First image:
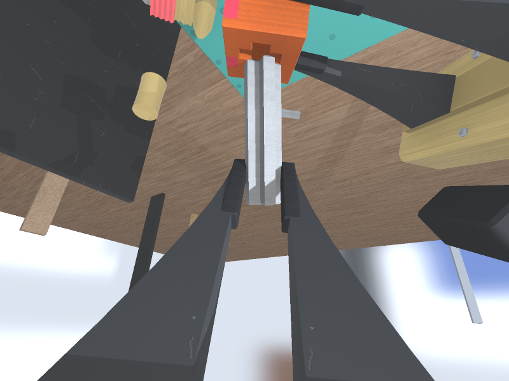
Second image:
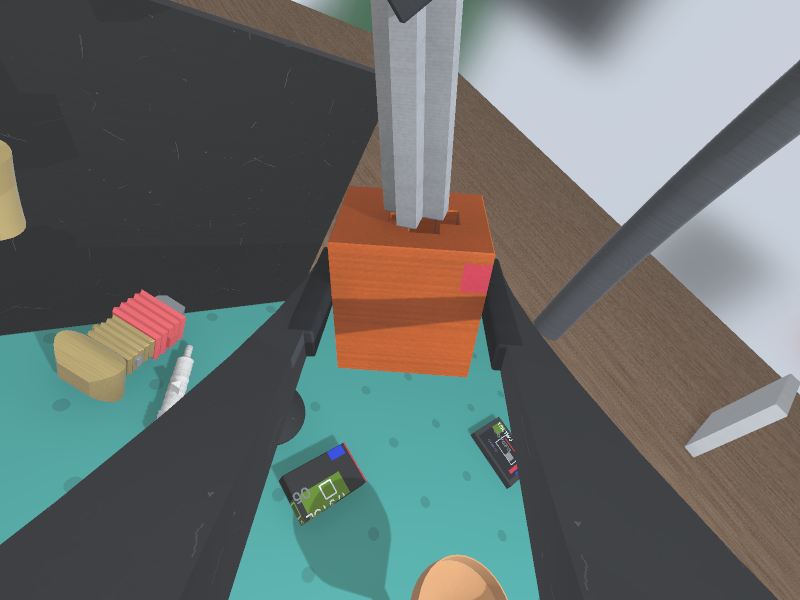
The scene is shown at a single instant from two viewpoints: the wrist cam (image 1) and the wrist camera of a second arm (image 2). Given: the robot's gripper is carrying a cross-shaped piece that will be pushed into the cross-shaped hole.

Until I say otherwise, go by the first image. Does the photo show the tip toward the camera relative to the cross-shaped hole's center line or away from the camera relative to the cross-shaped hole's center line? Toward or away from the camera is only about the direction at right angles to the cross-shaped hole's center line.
Away
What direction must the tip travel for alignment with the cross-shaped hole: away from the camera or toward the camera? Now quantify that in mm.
2 mm toward
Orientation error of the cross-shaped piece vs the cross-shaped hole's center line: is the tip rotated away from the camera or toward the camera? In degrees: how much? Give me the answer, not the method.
4° toward
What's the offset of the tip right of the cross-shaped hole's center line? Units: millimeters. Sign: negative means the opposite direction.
+1
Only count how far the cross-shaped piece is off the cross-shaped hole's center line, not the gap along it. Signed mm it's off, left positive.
-1 mm
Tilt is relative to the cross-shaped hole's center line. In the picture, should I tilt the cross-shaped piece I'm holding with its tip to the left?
No
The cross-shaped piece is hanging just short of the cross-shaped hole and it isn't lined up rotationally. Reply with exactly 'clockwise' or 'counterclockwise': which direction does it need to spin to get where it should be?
counterclockwise
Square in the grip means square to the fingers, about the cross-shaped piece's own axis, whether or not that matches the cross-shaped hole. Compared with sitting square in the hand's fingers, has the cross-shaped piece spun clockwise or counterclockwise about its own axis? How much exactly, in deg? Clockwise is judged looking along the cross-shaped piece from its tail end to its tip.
20° clockwise
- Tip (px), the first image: [262, 62]
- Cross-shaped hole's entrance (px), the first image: [259, 56]
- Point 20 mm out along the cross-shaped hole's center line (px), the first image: [254, 101]
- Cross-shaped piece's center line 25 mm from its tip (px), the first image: [263, 119]
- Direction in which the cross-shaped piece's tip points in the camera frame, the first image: [-0.01, -1.00, -0.03]
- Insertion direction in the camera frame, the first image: [0.11, -0.99, 0.04]
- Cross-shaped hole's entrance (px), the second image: [424, 215]
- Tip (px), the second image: [416, 212]
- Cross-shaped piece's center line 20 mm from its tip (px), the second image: [416, 135]
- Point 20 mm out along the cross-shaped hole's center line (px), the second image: [431, 136]
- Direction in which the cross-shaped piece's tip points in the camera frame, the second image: [0.03, 0.69, 0.73]
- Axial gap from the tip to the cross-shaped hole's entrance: 1 mm
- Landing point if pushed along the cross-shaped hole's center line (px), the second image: [415, 217]
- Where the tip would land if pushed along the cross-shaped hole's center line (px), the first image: [262, 59]
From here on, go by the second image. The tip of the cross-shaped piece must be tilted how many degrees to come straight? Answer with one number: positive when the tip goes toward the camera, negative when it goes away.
+7°
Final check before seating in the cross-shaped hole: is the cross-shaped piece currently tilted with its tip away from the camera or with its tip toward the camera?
It is tilted with its tip 7° away from the camera.
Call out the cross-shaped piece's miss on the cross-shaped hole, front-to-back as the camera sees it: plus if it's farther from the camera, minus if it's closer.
-2 mm
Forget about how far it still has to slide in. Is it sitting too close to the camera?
Yes
